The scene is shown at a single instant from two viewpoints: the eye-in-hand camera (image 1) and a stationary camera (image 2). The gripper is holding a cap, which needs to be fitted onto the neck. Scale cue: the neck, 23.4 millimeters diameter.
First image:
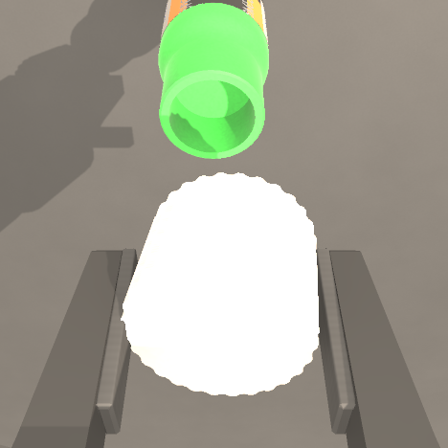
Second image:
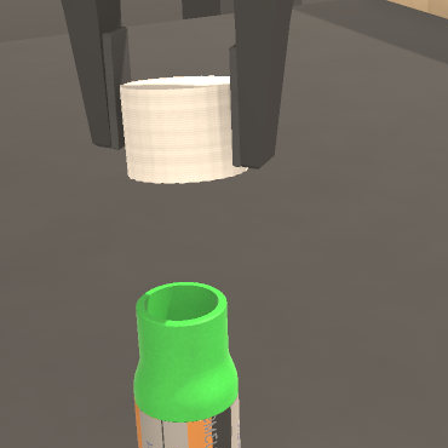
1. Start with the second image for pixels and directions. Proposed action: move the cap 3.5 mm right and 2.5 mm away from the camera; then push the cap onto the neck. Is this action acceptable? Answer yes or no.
No. That move goes the wrong way. Swing the cap's tail end 11° towards the camera, pivoting on its leading end. Shift the cap 3.5 mm left and 2.5 mm away from the camera. Then slide it straight on.
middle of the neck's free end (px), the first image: (212, 118)
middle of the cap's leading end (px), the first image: (233, 243)
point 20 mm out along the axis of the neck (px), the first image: (210, 176)
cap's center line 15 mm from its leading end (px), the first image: (223, 303)
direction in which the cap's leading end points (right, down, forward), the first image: [0.11, -0.58, 0.81]
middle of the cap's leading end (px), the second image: (188, 171)
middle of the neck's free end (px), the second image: (181, 302)
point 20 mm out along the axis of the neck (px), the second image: (177, 232)
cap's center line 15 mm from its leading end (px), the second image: (183, 109)
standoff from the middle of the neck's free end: 37.3 mm
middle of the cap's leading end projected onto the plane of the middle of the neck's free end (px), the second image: (195, 306)
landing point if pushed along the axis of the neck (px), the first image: (231, 120)
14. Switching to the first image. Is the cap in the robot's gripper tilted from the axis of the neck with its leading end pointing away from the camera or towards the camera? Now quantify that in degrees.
9° away
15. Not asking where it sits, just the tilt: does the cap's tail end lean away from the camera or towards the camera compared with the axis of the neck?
towards
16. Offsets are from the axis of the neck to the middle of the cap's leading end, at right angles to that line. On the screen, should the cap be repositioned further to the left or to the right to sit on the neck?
It should be repositioned further to the left.
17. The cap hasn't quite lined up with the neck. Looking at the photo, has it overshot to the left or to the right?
It has overshot to the right.
